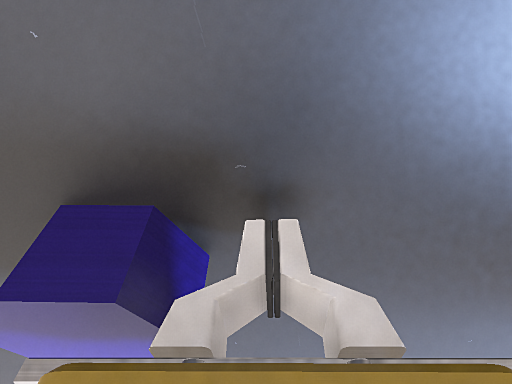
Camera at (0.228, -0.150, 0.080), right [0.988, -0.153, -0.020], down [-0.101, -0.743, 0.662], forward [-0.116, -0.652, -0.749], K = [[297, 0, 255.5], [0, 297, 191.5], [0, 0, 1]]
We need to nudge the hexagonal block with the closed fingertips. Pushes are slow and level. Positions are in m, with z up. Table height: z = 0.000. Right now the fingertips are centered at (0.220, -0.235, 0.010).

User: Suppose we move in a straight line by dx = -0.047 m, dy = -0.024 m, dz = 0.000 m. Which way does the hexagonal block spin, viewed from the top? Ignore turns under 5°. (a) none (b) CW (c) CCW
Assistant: b
